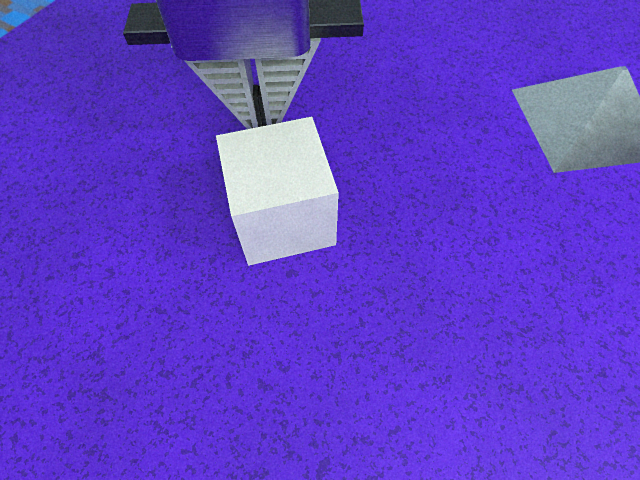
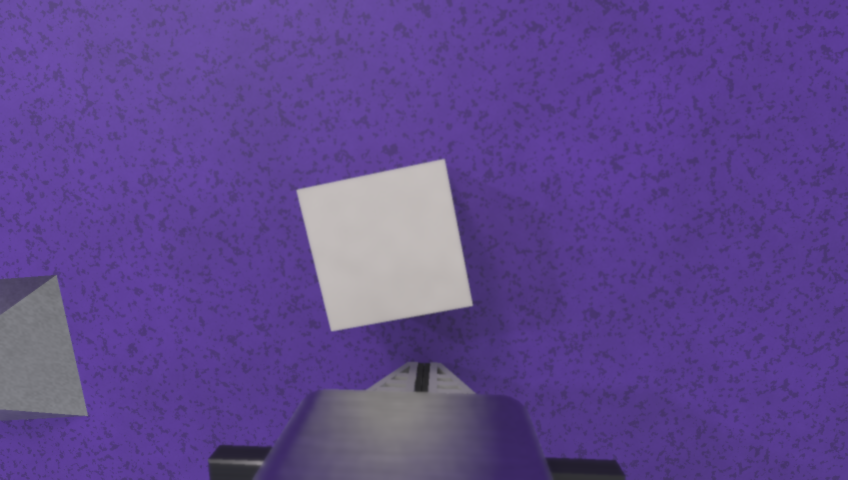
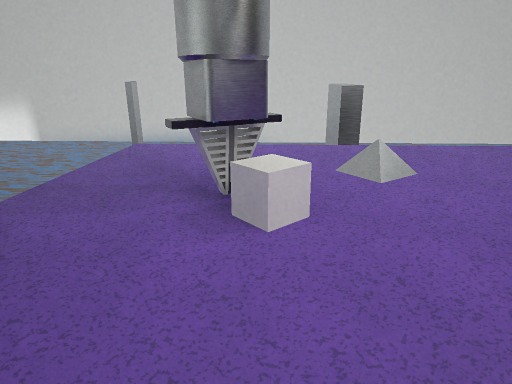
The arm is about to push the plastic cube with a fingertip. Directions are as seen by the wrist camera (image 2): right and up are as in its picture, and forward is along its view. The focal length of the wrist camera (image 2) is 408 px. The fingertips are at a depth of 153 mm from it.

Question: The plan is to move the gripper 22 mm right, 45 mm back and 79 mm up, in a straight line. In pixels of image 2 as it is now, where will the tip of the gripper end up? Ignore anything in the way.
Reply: (508, 130)

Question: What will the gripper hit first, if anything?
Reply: The plastic cube

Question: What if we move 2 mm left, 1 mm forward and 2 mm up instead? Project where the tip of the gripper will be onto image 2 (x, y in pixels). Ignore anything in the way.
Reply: (419, 366)

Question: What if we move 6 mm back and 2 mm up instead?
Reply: (424, 373)

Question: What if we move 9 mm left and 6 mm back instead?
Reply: (398, 376)

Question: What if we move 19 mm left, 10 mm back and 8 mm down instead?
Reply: (368, 406)
